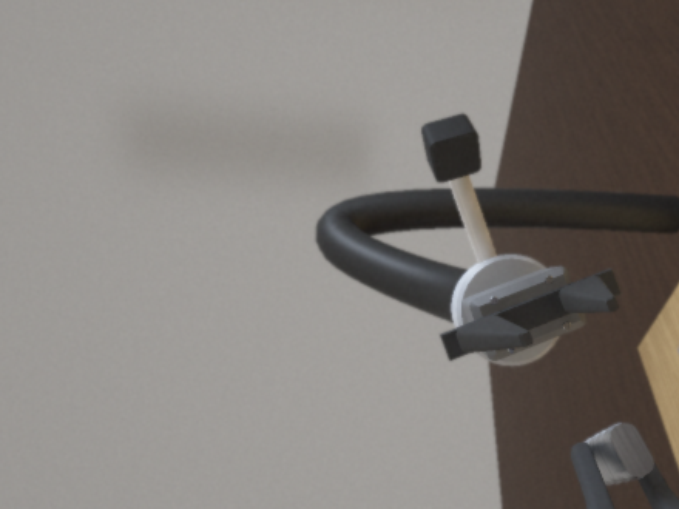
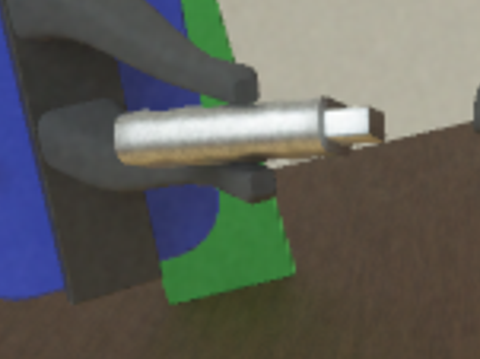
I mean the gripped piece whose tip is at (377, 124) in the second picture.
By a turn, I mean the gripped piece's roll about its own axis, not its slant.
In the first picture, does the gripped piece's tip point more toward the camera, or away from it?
Away

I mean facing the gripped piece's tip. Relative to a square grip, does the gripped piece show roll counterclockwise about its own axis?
No

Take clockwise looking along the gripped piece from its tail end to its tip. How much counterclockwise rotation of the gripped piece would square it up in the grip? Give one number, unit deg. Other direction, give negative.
-23

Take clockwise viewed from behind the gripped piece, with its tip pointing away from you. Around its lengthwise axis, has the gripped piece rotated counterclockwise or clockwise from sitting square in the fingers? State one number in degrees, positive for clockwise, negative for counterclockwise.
-23
